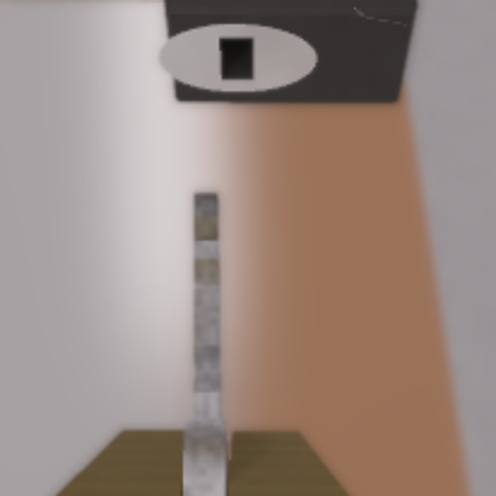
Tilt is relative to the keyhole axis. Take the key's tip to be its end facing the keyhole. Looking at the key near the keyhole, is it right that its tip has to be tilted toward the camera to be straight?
No

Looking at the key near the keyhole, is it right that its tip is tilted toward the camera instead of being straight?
Yes

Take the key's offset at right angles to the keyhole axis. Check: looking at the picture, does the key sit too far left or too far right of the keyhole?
Too far left

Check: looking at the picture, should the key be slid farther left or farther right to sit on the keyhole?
Farther right

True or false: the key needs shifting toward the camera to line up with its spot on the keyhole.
True

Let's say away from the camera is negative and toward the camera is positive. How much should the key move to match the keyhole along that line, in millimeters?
+12.9 mm
